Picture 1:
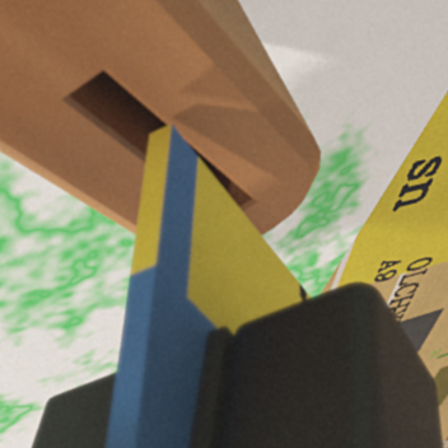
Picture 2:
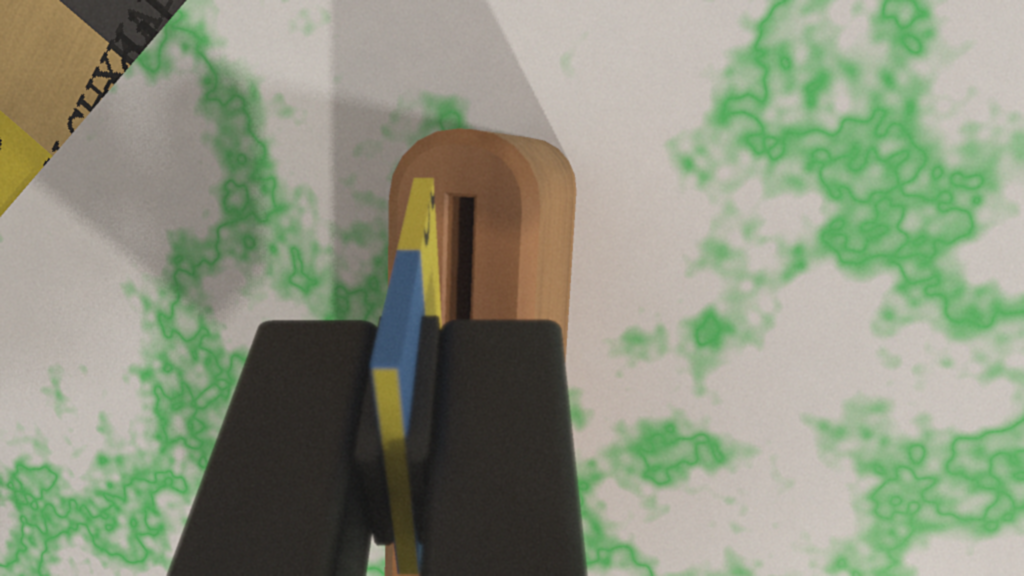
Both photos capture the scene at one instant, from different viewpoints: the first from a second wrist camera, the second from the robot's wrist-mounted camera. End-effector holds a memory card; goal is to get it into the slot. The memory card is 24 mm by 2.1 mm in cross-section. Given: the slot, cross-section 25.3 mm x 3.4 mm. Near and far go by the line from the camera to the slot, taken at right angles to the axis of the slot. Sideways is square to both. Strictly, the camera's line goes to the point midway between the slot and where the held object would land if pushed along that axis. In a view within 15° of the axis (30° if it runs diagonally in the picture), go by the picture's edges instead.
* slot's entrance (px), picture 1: (175, 157)
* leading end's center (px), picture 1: (240, 224)
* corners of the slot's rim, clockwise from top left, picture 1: (69, 99), (105, 73), (254, 201), (226, 219)
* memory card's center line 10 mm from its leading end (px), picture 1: (237, 308)
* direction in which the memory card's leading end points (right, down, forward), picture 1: [-0.07, -0.74, 0.67]
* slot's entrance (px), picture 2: (457, 295)
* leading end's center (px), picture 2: (429, 271)
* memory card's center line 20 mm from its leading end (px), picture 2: (413, 383)
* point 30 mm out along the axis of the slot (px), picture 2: (361, 362)
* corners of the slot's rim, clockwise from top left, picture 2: (447, 195), (473, 197), (467, 391), (442, 388)
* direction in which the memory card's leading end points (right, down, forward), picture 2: [-0.01, -0.55, 0.84]
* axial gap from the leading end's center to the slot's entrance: 6.7 mm
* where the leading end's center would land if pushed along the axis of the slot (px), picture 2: (446, 262)
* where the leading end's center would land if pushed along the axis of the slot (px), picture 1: (212, 167)
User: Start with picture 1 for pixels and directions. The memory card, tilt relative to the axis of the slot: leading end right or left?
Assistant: right
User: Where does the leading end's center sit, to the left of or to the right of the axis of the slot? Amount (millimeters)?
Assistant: right, 2.7 mm
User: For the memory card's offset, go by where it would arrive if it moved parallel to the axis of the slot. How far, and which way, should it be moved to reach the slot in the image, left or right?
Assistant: 2.7 mm left
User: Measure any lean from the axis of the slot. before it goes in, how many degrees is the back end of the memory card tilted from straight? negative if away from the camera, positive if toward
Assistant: +18°
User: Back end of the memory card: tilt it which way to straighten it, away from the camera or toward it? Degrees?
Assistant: Away from the camera, 18°
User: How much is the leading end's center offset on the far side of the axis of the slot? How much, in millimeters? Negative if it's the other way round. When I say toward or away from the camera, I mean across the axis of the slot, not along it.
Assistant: +3.6
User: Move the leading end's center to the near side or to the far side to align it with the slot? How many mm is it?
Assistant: near side, 3.6 mm
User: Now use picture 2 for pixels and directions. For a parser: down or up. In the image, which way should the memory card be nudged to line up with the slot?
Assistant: down
